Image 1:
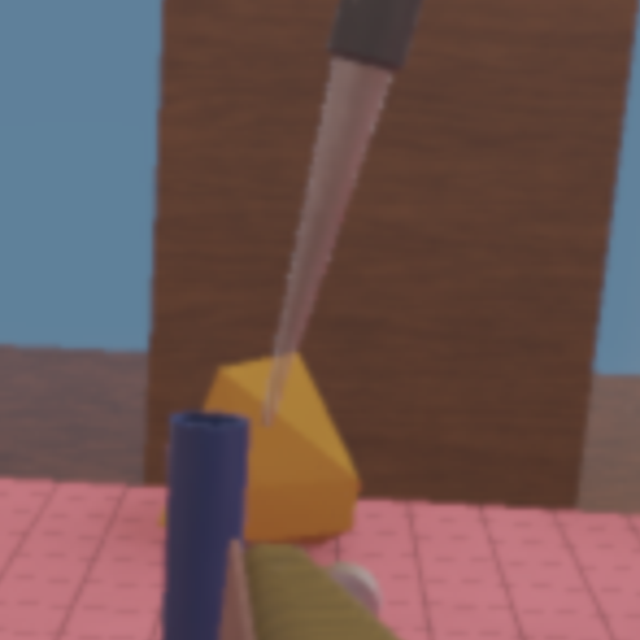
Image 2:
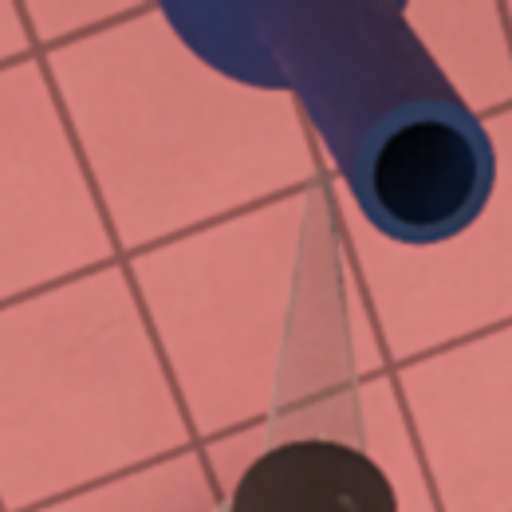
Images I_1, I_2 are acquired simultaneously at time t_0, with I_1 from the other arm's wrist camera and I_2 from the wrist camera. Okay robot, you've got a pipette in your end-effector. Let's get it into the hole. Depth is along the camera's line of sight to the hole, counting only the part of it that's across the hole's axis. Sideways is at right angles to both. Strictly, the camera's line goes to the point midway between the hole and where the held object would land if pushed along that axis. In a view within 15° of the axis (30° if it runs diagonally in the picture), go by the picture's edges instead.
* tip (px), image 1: x=265, y=424
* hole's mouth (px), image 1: x=210, y=419
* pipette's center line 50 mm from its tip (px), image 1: x=365, y=59
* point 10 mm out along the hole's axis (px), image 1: x=213, y=349
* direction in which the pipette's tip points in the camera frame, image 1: [-0.23, 0.92, 0.33]
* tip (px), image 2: x=319, y=175
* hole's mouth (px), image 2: x=425, y=173
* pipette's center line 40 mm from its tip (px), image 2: x=315, y=432
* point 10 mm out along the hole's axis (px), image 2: x=452, y=217
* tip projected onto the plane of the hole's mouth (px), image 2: x=318, y=174
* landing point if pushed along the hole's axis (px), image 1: x=265, y=426
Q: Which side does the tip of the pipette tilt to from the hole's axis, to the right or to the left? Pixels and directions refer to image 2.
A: right
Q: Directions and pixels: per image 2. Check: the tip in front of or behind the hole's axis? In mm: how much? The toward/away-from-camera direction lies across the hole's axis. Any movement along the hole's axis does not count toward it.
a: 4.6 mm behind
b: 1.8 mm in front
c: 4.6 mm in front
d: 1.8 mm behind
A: c
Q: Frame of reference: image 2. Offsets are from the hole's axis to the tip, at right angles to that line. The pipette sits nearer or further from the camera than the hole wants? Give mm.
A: Nearer, 4.6 mm.
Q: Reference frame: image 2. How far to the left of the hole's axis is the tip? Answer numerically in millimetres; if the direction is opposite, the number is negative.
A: 7.2
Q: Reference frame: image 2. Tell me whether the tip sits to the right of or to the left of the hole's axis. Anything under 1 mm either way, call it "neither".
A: left
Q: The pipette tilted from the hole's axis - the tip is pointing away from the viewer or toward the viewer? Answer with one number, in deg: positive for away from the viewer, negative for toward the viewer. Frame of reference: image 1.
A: -1
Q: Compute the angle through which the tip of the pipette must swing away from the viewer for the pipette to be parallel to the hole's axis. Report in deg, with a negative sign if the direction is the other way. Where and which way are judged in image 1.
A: 1
